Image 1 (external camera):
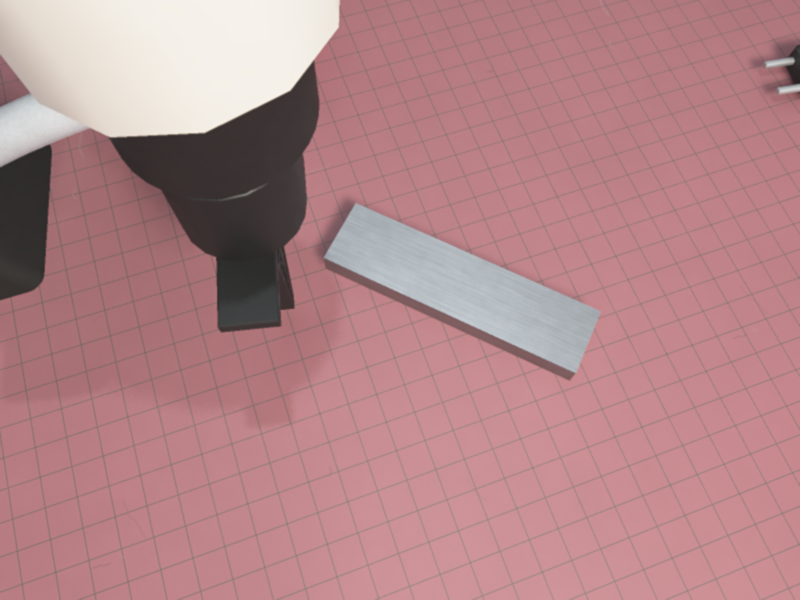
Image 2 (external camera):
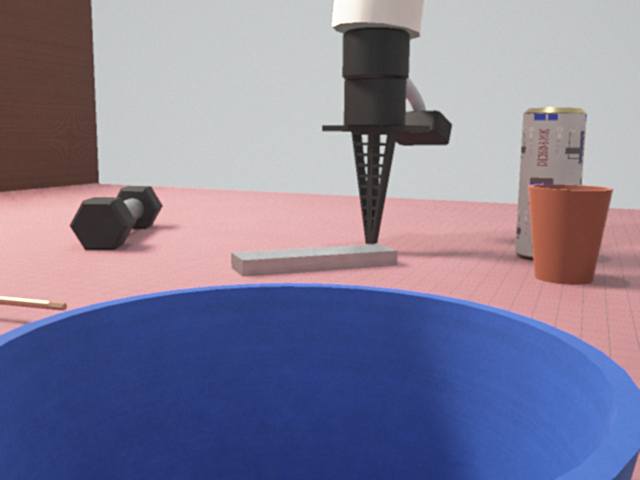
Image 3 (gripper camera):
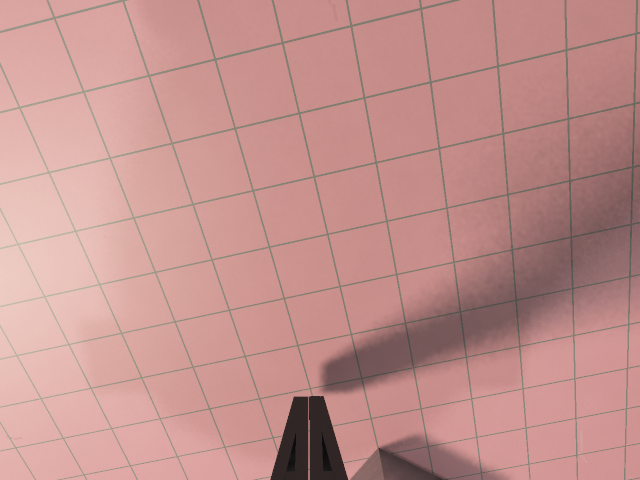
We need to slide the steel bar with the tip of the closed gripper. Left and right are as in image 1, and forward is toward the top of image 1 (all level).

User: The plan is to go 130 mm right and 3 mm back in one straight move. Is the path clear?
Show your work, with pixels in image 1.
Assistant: Path of the gripper's tip: (284, 302) to (547, 310)
Height above the table: 8 mm to 9 mm
After 54 mm, a finger hits the steel bar at (402, 293).
Answer: No.
